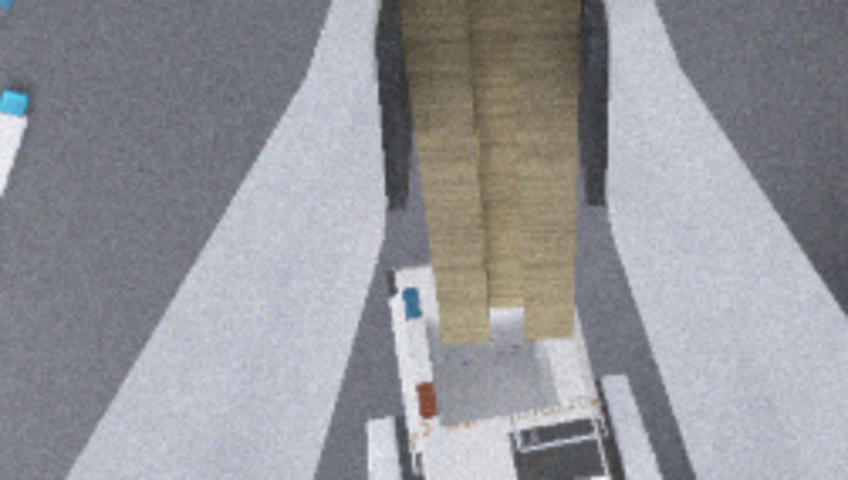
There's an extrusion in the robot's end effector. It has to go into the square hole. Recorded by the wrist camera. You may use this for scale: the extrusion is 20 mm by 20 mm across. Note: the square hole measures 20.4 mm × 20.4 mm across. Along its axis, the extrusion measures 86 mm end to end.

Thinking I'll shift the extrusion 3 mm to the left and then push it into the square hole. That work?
Not yet. Twist the extrusion 9° anticlockwise, as seen from its tail end. Then make that move, and guide it straight in.
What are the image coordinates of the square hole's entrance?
(490, 360)
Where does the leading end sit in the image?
(506, 283)
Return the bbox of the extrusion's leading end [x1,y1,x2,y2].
[442, 226, 573, 344]
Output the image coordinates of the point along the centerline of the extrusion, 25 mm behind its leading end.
(501, 192)
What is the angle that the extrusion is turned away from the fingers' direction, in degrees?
72°
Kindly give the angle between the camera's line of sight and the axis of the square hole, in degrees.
27°
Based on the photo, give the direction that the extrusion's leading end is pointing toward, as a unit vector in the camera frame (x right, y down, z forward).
[0.02, 0.70, 0.71]
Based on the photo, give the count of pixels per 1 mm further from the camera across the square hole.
5.4
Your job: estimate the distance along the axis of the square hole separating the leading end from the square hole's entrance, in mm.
25 mm
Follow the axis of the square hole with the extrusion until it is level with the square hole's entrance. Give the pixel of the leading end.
(507, 359)
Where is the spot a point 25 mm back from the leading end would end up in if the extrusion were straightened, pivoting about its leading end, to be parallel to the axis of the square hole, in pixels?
(504, 193)
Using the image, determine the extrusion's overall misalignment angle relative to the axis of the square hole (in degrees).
1°
